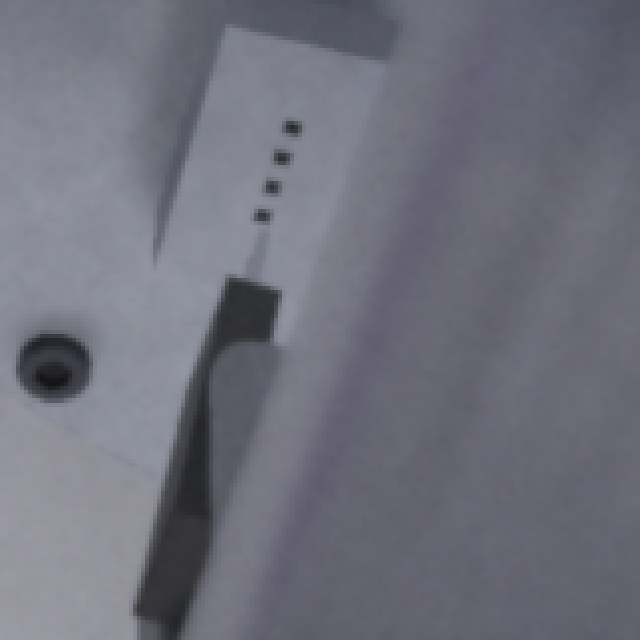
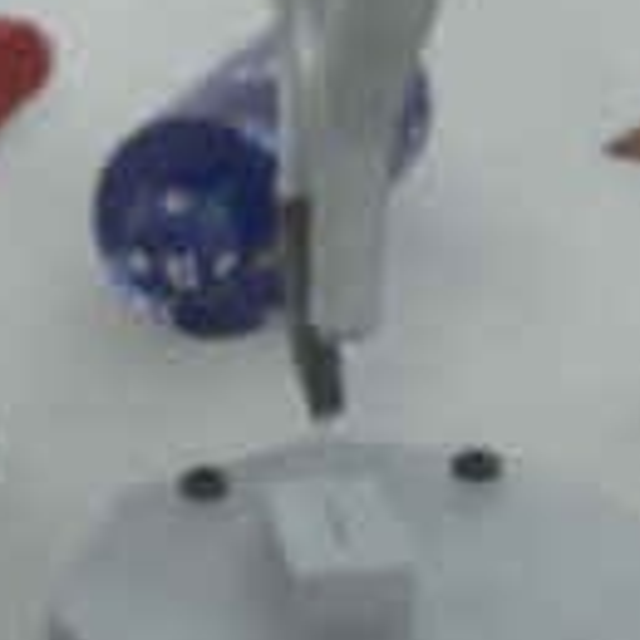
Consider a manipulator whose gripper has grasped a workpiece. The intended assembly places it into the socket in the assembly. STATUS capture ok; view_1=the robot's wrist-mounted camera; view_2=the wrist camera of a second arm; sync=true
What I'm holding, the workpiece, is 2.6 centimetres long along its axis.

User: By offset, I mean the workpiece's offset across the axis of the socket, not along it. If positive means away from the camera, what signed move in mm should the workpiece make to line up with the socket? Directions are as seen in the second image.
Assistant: +2.0 mm

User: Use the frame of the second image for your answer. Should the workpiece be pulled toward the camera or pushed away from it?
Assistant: pushed

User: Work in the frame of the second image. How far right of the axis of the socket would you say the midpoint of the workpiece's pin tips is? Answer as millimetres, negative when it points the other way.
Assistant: -1.7

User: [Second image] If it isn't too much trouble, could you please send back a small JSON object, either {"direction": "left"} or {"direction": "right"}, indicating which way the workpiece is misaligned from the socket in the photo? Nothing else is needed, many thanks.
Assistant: {"direction": "left"}

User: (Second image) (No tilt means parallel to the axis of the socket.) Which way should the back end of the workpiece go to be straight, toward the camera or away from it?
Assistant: Away from the camera, by 12°.

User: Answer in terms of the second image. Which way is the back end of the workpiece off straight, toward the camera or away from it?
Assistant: Toward the camera, by 12°.
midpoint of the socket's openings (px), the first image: [277, 174]
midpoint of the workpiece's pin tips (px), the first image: [247, 275]
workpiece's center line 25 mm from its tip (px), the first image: [182, 562]
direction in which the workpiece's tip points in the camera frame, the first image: [0.16, -0.70, 0.70]
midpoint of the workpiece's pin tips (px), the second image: [322, 435]
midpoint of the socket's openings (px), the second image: [336, 522]
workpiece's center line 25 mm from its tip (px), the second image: [304, 231]
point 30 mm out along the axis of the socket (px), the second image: [345, 261]
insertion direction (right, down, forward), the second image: [-0.01, 0.85, 0.53]
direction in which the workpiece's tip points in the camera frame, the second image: [0.10, 0.73, 0.68]
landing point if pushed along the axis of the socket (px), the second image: [319, 530]
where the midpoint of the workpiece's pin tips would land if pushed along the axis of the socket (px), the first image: [243, 186]

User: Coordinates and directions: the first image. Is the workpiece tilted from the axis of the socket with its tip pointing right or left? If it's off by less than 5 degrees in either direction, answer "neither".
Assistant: right
